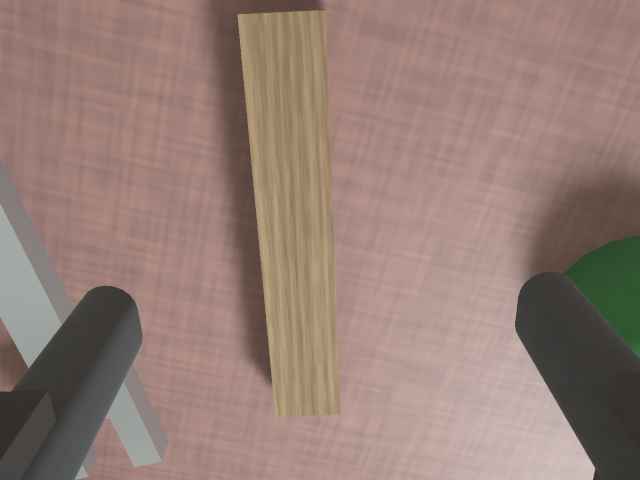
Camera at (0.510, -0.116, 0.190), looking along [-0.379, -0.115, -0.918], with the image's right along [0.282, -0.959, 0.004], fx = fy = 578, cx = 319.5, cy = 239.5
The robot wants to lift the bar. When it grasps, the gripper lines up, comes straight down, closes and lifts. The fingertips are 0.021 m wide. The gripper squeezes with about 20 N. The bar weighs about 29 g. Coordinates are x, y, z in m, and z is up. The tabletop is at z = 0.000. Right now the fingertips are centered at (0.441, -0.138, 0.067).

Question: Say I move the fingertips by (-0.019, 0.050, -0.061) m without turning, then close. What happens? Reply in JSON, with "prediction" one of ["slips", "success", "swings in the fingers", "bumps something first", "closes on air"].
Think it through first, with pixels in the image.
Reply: Open fingertips: (39, 237) and (302, 228)
Their height above the table: 0.006 m
Way in: a finger hits the bar at (318, 259).
Answer: {"prediction": "bumps something first"}
